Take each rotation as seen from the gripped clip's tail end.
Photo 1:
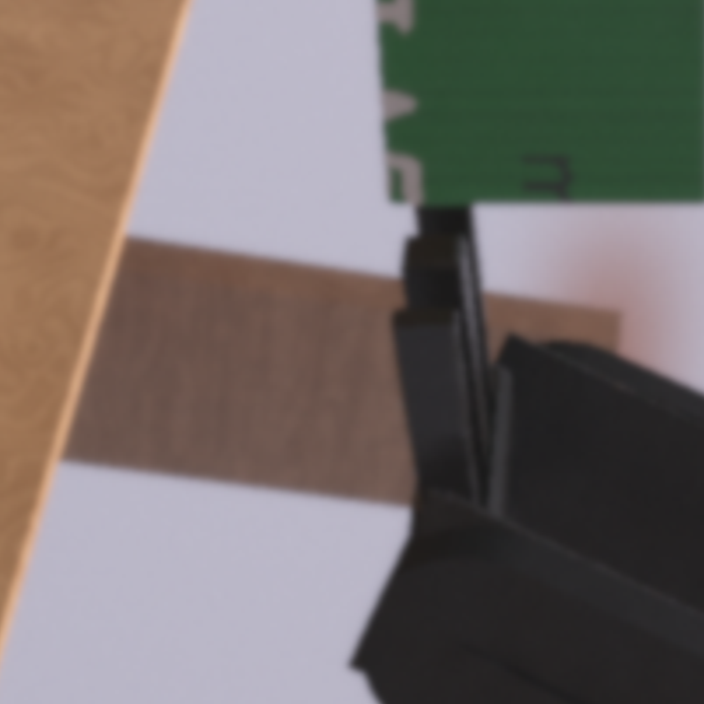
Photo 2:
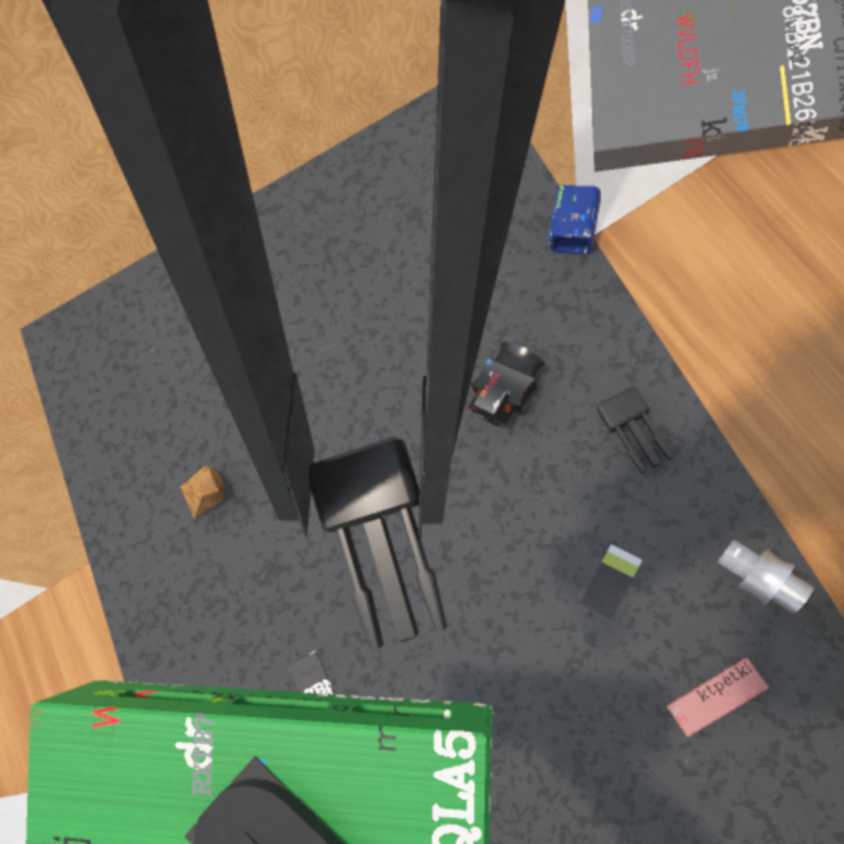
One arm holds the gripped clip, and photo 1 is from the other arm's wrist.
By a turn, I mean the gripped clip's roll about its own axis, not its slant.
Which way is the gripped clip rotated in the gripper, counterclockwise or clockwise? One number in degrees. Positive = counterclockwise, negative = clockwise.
-11.3
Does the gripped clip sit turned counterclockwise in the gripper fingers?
No
